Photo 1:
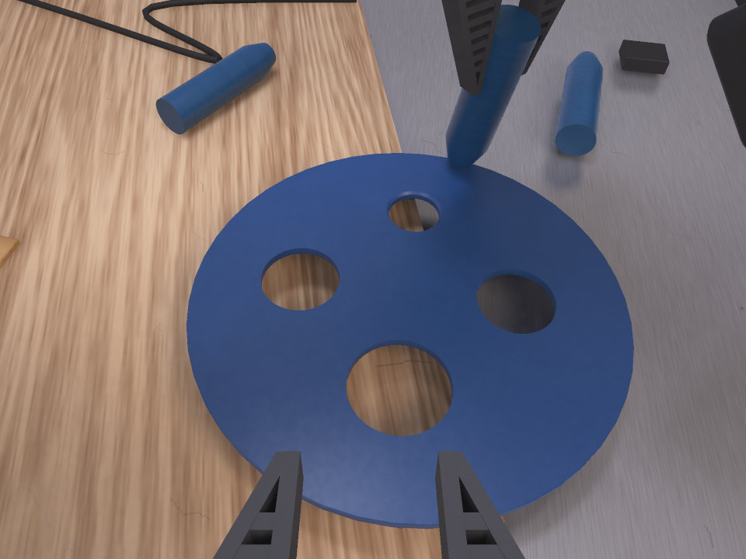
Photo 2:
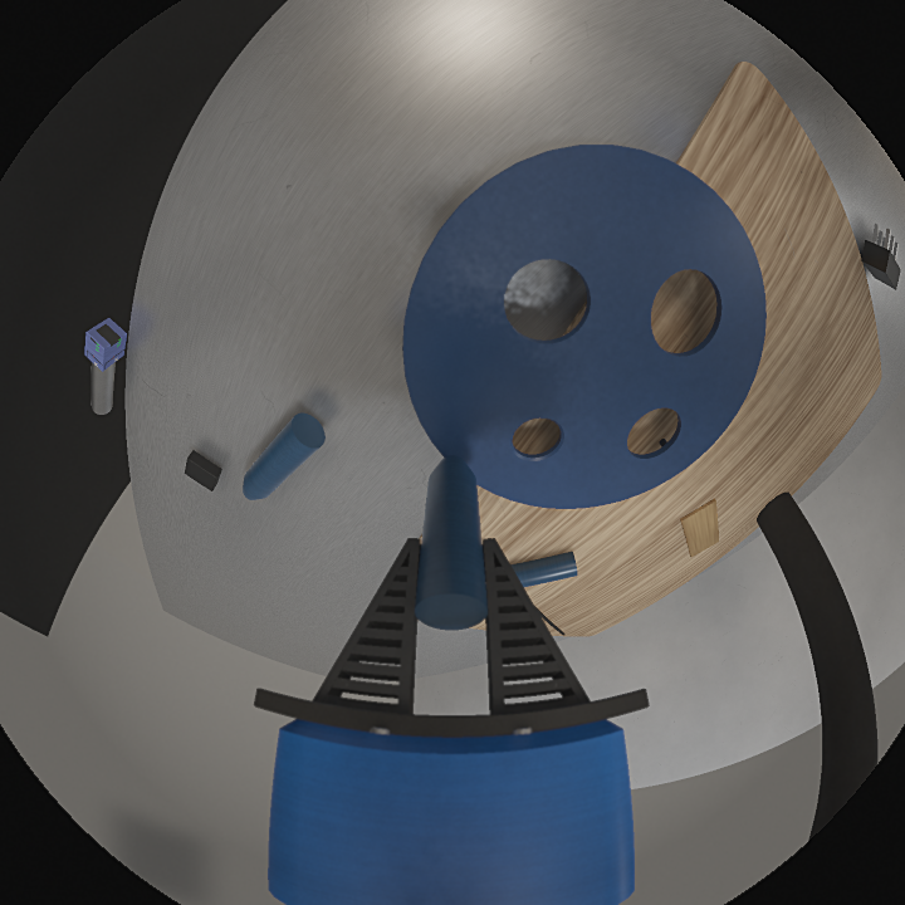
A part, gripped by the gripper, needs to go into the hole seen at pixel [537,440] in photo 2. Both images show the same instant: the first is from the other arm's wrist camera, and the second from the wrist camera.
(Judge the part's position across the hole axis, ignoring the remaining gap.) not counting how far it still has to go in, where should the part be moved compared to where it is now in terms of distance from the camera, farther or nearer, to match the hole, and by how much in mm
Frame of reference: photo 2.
nearer, 6.6 mm

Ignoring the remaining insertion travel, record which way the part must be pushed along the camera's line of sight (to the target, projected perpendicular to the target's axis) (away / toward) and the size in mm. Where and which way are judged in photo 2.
Toward, 6.6 mm

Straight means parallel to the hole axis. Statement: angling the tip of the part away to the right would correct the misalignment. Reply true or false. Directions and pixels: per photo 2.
true

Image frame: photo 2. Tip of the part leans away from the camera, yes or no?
Yes

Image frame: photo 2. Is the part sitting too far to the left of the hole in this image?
Yes

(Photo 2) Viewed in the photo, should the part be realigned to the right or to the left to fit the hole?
Right

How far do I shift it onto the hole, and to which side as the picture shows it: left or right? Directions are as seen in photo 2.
41.9 mm to the right
